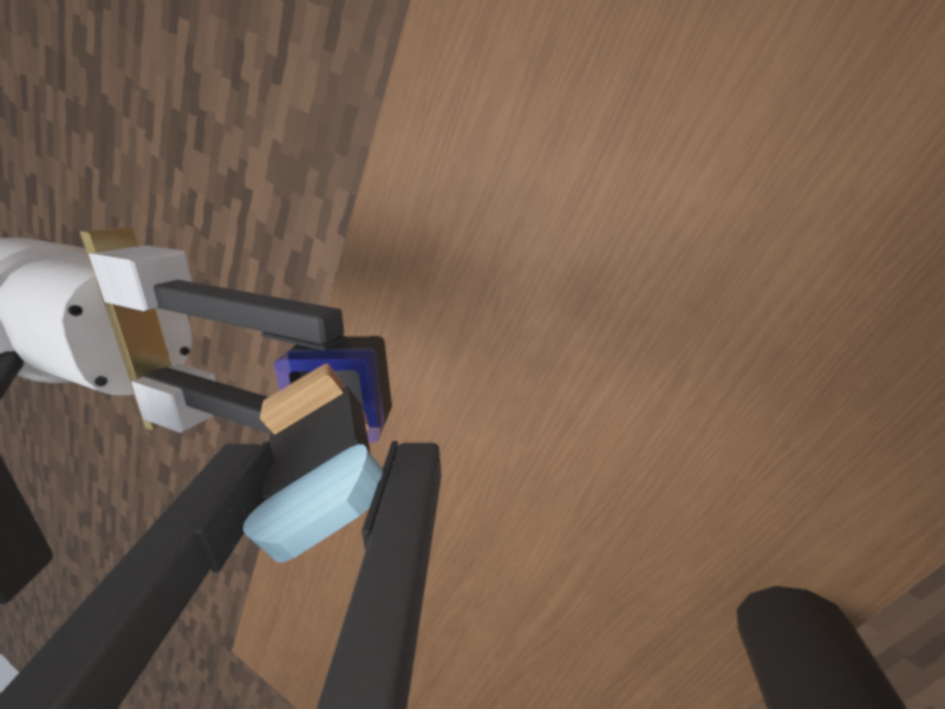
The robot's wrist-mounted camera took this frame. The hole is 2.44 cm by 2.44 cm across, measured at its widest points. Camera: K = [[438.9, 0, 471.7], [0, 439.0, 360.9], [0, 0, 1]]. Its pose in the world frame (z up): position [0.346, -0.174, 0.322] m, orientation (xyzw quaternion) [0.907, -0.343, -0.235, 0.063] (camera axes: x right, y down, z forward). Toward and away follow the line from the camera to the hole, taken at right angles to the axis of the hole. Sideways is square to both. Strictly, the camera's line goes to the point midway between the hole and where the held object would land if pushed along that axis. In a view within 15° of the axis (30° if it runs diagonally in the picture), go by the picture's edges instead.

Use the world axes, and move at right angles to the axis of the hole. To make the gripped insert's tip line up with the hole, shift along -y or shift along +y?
-y
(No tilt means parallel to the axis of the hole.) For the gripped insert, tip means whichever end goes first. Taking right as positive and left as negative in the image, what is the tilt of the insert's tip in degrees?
-16°
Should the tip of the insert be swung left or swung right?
It should be swung right.
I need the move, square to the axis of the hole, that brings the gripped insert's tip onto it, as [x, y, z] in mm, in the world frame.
[-2.5, -2.5, -0.3]
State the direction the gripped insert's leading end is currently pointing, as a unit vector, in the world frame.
[-0.41, 0.52, -0.75]
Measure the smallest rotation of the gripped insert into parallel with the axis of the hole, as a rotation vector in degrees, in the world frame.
[-15, -15, -2]
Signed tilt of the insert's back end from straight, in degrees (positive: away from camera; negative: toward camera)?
-14°
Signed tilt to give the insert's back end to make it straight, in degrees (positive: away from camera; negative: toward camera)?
+14°
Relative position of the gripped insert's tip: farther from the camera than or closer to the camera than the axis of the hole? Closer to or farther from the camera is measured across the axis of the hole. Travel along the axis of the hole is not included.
Closer
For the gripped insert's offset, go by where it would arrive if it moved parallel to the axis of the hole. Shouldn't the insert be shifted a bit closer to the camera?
No
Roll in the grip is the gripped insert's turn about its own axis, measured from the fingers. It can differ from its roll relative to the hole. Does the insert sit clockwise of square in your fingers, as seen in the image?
No
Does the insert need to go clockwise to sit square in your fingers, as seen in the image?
Yes
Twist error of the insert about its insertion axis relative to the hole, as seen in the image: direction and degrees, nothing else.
counterclockwise 25°
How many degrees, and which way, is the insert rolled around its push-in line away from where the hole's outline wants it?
25° counterclockwise.
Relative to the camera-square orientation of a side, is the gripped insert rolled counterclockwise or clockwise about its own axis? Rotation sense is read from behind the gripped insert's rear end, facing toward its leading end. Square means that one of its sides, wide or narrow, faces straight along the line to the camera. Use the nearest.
Counterclockwise
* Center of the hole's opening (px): (328, 402)
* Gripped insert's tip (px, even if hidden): (316, 407)
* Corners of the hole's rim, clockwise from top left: (287, 371), (358, 370), (367, 432), (300, 432)
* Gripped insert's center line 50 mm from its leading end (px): (319, 504)
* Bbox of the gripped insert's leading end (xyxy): [264, 363, 364, 448]
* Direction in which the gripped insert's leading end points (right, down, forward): [-0.32, -0.35, 0.88]
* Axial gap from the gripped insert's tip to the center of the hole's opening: 9.8 mm
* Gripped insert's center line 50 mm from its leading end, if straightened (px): (234, 516)
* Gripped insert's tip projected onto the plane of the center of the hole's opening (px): (326, 393)
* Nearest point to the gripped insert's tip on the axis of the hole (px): (318, 416)
